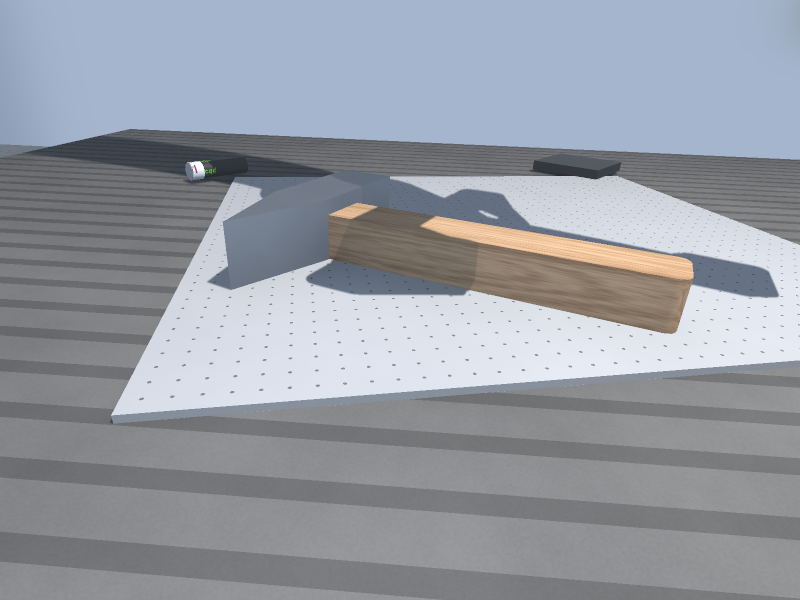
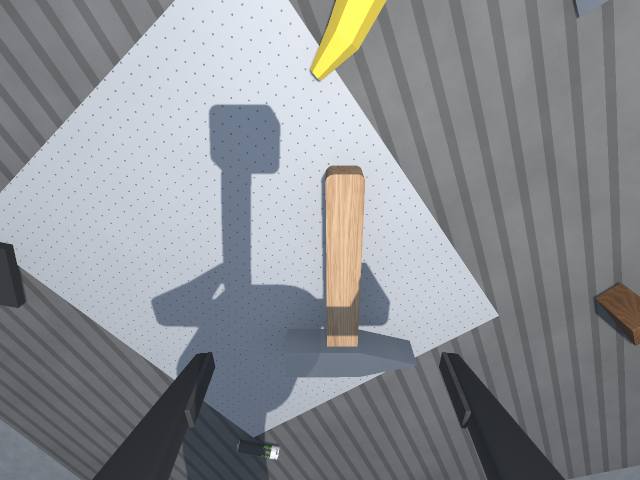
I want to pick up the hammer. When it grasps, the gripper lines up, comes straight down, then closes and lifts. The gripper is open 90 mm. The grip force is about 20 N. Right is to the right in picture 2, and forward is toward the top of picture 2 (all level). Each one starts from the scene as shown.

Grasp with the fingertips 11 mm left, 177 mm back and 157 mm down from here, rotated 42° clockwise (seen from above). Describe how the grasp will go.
It slips out as the fingers close.

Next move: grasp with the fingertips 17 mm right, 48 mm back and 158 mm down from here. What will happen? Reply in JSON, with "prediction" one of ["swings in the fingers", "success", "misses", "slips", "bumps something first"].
{"prediction": "swings in the fingers"}
